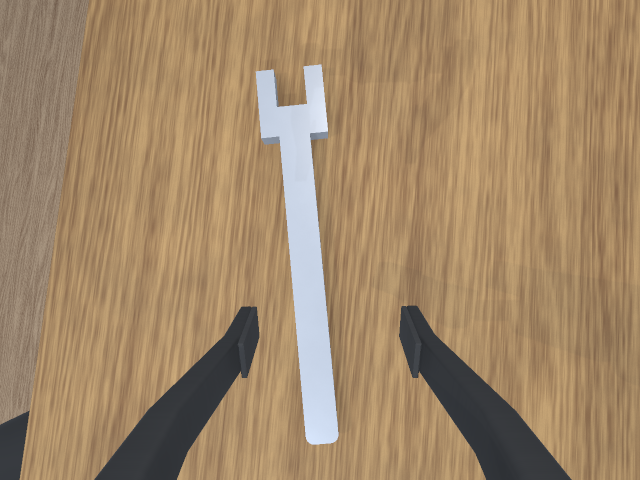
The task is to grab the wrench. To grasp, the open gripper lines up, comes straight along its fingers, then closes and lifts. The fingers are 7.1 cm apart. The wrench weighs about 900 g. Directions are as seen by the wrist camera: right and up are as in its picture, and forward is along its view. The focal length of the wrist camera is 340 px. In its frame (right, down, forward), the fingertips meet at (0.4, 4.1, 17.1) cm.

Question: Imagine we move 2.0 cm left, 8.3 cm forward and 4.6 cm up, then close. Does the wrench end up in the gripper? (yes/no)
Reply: no

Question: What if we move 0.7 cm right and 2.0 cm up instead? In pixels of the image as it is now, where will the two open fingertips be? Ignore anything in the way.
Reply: (271, 282) and (413, 282)

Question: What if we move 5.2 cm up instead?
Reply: (258, 217) and (399, 216)

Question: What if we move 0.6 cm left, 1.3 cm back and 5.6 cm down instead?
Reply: (239, 448) and (392, 449)

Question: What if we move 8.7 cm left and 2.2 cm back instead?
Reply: (51, 333) and (211, 333)

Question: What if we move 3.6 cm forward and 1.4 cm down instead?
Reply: (269, 330) and (385, 330)

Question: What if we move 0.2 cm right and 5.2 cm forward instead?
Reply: (275, 302) and (383, 302)

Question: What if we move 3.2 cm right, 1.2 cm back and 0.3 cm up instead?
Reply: (322, 322) and (475, 321)
